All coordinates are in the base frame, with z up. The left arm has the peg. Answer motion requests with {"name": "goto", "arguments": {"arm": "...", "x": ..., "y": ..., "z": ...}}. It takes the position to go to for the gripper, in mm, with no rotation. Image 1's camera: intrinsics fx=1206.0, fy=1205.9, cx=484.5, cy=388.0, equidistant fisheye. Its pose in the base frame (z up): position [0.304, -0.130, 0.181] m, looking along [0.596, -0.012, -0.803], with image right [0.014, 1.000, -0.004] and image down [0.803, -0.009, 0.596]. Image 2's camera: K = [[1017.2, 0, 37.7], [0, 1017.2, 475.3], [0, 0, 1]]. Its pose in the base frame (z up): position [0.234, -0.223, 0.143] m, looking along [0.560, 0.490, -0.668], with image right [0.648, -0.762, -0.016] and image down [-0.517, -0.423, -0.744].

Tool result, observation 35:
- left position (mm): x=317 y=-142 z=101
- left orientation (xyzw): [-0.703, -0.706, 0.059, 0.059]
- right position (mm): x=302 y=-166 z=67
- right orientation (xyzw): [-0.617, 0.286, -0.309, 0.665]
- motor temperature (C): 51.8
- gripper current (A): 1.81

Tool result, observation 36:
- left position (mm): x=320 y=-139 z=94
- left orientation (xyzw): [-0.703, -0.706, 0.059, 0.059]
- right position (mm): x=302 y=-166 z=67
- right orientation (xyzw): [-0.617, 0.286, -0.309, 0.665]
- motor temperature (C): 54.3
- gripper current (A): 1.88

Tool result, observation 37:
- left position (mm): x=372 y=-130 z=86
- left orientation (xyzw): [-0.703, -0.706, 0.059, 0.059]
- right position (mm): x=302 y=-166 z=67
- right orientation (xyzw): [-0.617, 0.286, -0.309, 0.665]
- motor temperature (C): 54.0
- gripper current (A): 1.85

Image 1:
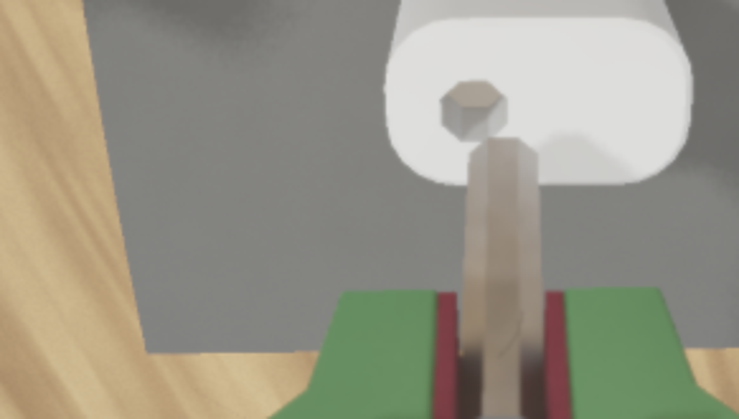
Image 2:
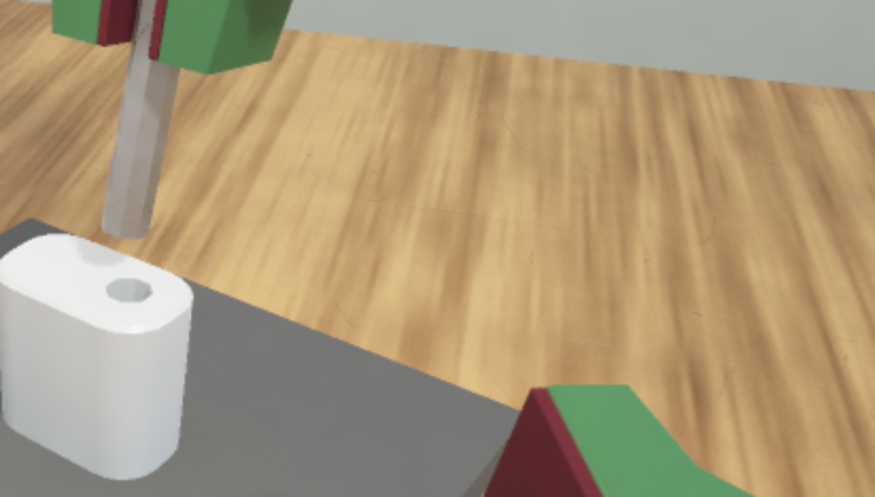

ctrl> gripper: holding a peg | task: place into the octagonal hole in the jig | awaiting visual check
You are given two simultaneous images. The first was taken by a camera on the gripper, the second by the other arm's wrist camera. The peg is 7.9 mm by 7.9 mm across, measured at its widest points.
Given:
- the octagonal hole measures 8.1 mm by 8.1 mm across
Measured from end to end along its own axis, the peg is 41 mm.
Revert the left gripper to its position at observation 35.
{"name": "goto", "arguments": {"arm": "left", "x": 317, "y": -142, "z": 101}}

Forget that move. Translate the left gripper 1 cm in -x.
{"name": "goto", "arguments": {"arm": "left", "x": 362, "y": -130, "z": 86}}

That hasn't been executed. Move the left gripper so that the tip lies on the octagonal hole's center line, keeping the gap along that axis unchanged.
{"name": "goto", "arguments": {"arm": "left", "x": 369, "y": -133, "z": 86}}
